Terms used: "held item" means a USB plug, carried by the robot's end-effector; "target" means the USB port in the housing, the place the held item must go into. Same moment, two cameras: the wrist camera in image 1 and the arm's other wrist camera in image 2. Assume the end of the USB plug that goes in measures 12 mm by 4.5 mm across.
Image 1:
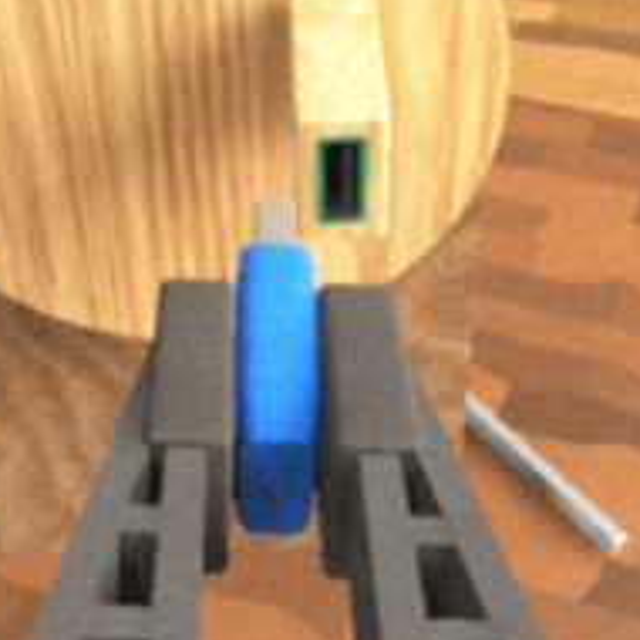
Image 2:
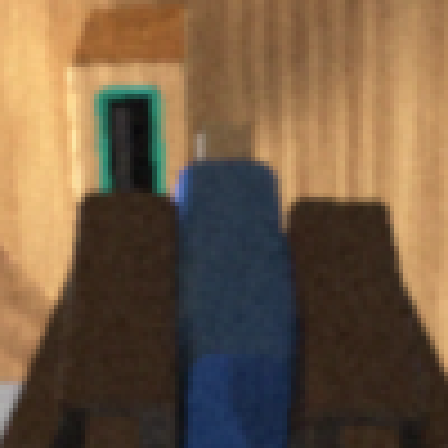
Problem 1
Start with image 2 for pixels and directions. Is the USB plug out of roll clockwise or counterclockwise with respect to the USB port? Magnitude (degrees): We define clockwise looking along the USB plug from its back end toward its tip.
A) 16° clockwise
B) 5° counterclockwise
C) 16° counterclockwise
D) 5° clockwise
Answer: D
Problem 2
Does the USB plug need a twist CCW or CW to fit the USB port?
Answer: It needs a 5° twist CCW.
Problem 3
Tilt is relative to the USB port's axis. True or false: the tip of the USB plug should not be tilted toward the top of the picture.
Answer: True
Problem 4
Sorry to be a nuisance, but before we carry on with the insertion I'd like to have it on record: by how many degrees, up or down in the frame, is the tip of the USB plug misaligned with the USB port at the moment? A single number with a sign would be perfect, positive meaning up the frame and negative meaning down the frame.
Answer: +8°
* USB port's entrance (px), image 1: [341, 181]
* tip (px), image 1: [272, 240]
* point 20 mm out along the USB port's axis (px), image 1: [349, 286]
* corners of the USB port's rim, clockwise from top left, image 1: [322, 142], [360, 140], [359, 217], [322, 219]
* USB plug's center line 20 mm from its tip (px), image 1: [273, 336]
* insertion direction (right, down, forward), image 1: [0.04, -0.69, 0.72]
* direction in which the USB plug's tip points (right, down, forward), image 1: [0.06, -0.58, 0.81]
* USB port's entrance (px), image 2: [131, 155]
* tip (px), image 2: [222, 181]
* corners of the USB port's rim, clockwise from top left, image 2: [103, 96], [152, 93], [158, 214], [111, 216]
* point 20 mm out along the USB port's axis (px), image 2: [124, 209]
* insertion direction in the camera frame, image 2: [0.05, -0.30, 0.95]
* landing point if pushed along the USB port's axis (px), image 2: [220, 152]
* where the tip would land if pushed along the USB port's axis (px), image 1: [271, 183]
